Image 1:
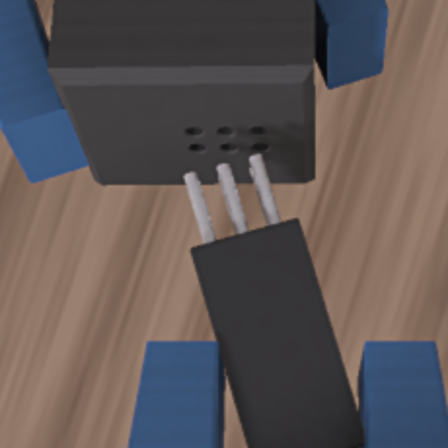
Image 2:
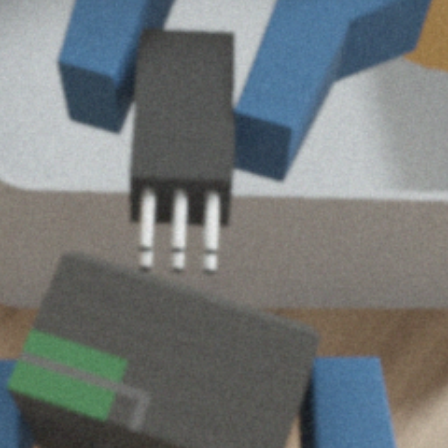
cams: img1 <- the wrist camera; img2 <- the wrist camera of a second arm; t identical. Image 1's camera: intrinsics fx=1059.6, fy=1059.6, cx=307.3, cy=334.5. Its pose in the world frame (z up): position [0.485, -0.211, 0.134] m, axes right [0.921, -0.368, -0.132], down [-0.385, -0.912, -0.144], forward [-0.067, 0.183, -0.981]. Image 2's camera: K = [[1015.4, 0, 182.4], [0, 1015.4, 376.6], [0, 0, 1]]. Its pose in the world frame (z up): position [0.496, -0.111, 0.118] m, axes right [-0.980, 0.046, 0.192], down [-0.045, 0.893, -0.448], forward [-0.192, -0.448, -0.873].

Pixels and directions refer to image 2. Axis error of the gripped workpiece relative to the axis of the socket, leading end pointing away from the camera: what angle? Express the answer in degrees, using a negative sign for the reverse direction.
-15

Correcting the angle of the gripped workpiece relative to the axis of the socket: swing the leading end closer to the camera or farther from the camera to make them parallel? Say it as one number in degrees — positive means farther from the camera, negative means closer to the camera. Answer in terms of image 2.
15

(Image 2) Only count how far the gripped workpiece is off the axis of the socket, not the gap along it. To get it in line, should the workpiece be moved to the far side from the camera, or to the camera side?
To the far side from the camera, 4 mm.

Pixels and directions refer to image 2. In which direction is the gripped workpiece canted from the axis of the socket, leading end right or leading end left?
right
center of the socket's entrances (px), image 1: [227, 140]
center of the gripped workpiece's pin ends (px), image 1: [223, 170]
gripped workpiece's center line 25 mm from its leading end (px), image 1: [291, 397]
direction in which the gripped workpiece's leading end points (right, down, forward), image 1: [-0.29, -0.95, 0.13]
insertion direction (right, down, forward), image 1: [0.00, -0.94, 0.34]
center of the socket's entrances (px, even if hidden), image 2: [160, 318]
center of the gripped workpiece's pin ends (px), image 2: [177, 260]
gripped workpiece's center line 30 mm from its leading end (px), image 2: [186, 65]
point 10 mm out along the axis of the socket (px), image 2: [189, 240]
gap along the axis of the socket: 6 mm
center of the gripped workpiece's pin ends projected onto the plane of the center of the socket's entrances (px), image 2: [160, 306]
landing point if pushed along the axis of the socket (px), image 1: [224, 123]

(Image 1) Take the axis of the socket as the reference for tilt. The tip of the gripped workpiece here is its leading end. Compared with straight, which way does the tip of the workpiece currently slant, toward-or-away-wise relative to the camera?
Toward the camera

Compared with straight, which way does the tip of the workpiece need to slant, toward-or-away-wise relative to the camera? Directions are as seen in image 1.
Away from the camera
